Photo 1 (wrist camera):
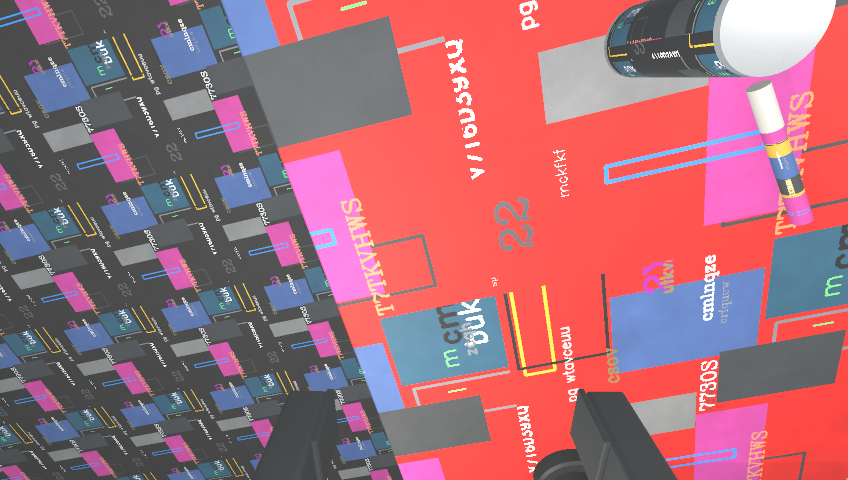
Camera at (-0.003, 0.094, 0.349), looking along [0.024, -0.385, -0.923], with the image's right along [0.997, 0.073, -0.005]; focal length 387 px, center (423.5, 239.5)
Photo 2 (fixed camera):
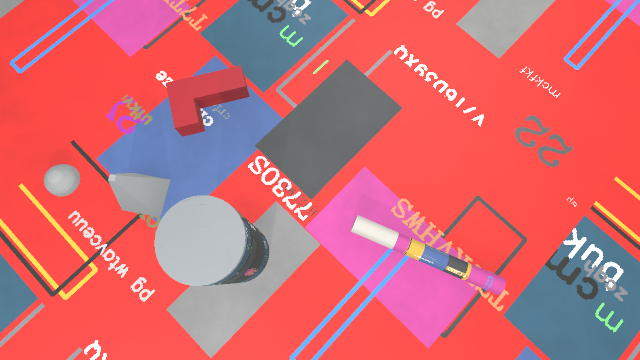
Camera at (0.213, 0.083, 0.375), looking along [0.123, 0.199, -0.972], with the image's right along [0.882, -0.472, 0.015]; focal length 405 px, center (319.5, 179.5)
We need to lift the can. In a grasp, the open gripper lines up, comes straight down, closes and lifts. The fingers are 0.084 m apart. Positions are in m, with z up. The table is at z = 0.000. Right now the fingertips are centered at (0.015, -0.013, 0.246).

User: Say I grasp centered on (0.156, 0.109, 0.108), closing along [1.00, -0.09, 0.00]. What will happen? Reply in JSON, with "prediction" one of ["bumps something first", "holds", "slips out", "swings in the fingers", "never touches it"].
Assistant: {"prediction": "slips out"}
